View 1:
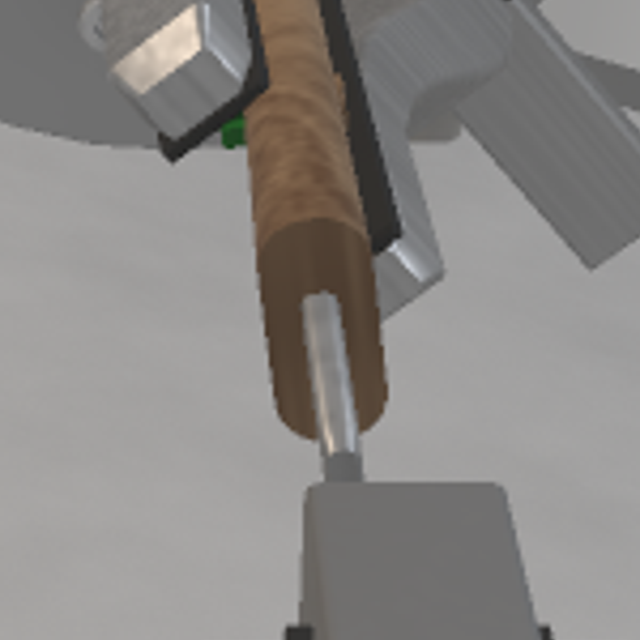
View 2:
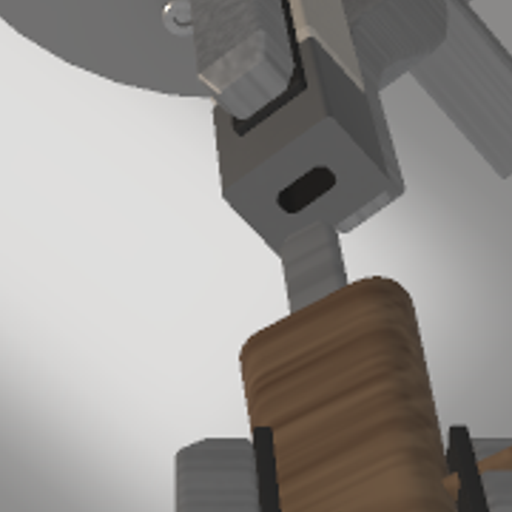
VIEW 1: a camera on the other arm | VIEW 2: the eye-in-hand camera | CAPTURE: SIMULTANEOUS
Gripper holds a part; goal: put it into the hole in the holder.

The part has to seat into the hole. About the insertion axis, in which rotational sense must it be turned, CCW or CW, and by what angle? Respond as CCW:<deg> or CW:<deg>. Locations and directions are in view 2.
CCW:8

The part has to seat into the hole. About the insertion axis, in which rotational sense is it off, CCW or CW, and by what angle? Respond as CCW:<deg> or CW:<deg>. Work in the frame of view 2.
CW:8

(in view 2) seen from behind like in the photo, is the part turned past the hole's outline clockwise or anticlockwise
clockwise

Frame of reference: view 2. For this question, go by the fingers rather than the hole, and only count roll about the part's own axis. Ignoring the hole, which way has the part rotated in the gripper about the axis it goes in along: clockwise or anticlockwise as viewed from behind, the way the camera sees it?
anticlockwise

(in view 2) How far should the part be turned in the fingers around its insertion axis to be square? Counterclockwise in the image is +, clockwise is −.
-32°

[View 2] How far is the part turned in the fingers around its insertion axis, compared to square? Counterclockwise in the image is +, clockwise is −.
32°

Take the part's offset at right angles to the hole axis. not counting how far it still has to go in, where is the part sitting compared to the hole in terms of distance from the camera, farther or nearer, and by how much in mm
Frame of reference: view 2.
nearer, 1.3 mm
